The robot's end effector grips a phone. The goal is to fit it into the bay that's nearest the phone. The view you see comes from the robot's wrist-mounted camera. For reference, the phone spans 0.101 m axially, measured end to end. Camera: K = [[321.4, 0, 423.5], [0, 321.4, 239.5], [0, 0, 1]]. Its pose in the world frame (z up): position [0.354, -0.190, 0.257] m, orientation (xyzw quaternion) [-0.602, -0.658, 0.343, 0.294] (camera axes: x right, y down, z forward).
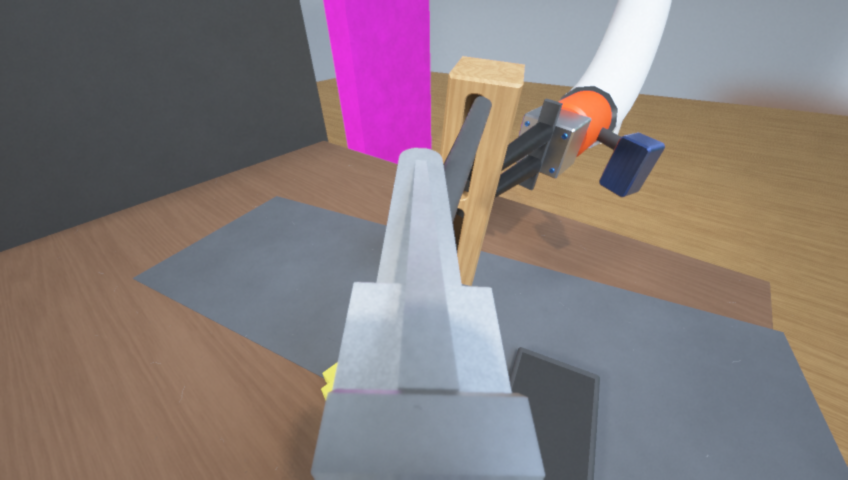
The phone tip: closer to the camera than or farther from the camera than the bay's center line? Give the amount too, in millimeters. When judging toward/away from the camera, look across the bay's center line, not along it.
9.4 mm closer
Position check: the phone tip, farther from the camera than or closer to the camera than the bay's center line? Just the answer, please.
closer
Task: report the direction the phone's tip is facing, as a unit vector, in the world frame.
[-0.98, 0.17, 0.09]
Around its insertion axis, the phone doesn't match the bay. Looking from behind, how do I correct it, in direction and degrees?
Counter-clockwise by 18°
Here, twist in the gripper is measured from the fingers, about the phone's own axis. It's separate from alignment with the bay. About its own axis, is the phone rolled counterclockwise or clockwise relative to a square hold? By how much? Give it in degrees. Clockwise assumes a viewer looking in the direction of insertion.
18° clockwise
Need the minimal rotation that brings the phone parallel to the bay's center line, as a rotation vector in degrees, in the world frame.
[0, -2, 1]
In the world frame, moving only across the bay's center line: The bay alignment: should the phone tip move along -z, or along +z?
-z
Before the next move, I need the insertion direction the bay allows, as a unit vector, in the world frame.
[-0.99, 0.15, 0.06]
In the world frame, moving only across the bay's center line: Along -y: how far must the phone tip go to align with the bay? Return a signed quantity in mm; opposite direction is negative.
-2.1
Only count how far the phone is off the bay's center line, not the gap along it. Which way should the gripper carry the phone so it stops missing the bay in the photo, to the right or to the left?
It should carry it to the right.
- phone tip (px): [456, 155]
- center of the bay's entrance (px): [466, 153]
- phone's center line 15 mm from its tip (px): [450, 168]
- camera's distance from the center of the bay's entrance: 20.9 cm
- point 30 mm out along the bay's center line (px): [458, 176]
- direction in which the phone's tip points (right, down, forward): [0.27, -0.65, 0.71]
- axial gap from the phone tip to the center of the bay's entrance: 26.2 mm
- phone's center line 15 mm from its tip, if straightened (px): [451, 168]
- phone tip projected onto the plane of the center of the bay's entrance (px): [464, 136]
